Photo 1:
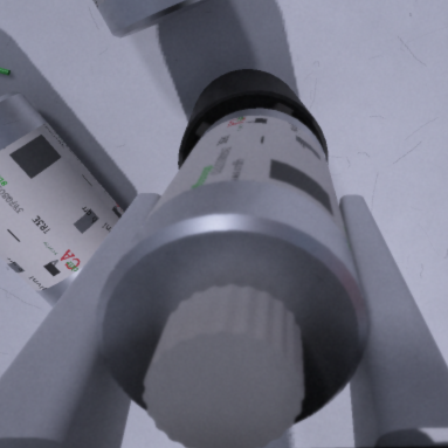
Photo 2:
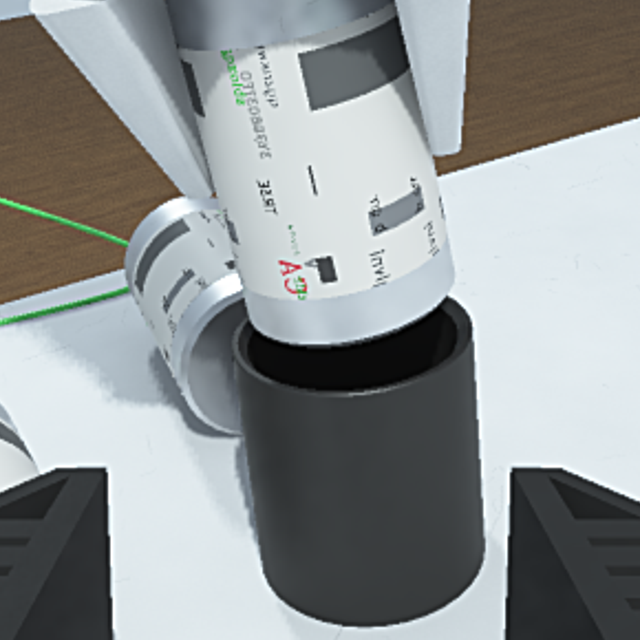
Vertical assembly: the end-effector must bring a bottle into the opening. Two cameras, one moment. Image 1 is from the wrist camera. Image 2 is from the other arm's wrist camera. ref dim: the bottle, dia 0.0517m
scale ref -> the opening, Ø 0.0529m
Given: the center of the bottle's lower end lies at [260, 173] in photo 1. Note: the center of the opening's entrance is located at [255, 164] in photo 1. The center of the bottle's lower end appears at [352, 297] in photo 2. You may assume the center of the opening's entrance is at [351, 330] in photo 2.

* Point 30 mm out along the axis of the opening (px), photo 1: [260, 193]
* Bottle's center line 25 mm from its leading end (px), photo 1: [255, 200]
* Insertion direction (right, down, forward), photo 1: [-0.17, -0.31, 0.94]
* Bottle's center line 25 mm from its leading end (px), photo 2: [331, 204]
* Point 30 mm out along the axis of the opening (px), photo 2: [340, 219]
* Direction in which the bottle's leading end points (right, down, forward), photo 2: [0.22, 0.92, 0.34]
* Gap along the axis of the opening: 9.4 mm
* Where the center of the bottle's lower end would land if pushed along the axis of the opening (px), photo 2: [356, 331]
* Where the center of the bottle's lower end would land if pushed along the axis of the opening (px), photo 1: [258, 165]
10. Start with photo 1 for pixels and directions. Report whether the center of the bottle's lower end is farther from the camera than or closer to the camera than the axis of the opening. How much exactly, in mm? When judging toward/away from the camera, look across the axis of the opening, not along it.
0.6 mm farther
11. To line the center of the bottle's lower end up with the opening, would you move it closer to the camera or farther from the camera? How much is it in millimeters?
0.6 mm closer
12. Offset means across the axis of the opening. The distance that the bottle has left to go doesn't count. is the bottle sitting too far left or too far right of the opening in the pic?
too far right
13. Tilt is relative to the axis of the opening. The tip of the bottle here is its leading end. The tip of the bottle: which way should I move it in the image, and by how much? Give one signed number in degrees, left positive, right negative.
7°
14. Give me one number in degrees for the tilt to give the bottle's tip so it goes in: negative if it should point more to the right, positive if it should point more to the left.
+7°
